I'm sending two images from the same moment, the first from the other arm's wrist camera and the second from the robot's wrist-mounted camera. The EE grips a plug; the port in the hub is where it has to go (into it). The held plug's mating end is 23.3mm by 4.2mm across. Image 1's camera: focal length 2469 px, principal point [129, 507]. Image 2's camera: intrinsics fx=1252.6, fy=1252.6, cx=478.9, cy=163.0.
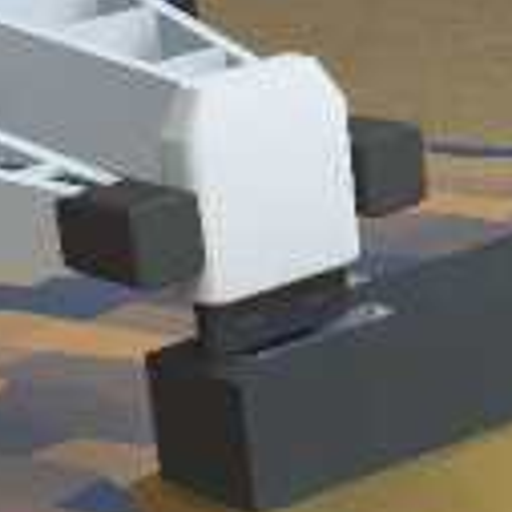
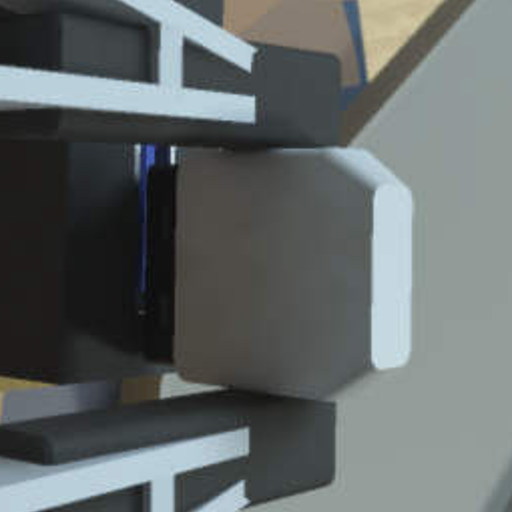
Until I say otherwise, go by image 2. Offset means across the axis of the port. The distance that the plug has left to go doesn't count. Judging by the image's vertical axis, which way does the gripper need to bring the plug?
Up
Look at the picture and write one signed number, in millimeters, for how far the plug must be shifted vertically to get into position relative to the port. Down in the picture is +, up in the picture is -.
-5.8 mm
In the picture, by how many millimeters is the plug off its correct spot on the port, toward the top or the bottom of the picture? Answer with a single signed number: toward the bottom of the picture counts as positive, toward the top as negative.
+5.8 mm
